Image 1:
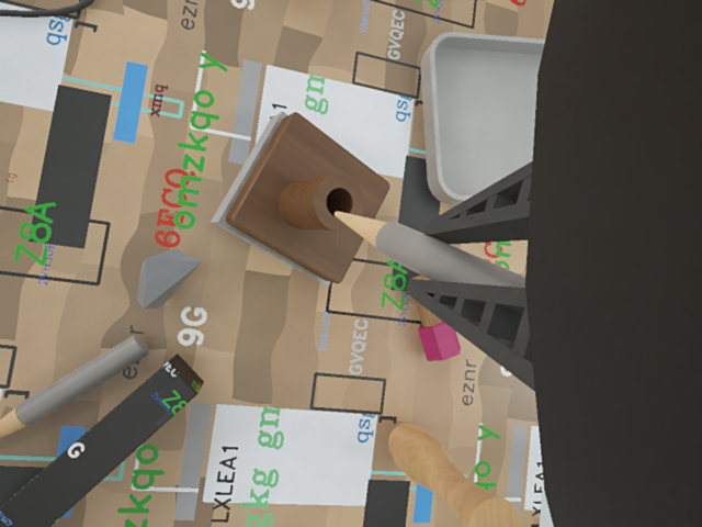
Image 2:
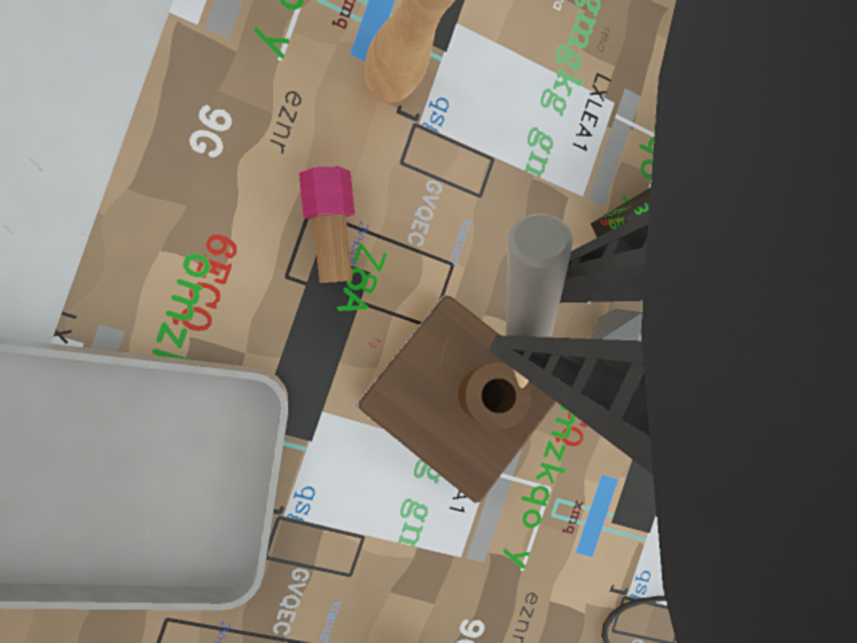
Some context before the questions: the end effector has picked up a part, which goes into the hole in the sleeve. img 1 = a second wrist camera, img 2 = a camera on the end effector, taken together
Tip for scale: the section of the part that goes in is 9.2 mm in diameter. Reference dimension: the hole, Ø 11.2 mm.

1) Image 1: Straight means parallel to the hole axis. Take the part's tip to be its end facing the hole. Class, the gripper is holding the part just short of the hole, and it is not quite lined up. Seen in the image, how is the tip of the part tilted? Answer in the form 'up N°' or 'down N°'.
up 16°
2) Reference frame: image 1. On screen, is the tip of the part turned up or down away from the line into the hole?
up
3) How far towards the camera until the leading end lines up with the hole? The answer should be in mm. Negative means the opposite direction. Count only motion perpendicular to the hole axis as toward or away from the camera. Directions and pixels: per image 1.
-6
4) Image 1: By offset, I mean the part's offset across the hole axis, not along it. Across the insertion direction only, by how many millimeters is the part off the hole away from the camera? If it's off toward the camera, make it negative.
-6 mm
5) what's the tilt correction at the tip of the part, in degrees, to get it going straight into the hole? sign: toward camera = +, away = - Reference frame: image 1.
-9°
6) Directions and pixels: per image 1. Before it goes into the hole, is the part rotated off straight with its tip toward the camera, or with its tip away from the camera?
It's rotated with its tip toward the camera.
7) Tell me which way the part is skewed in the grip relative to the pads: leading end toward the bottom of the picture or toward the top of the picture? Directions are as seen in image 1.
up
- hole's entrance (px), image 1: [339, 202]
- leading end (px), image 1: [336, 213]
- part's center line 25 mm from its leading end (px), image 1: [382, 235]
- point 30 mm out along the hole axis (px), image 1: [382, 199]
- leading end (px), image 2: [522, 384]
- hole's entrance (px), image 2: [498, 395]
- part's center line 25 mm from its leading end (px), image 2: [525, 355]
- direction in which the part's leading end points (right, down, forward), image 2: [0.12, 0.41, 0.90]
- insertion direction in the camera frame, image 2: [-0.01, 0.13, 0.99]
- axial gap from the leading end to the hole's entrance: 8 mm
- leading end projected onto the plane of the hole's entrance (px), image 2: [517, 384]
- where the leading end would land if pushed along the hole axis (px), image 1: [326, 214]
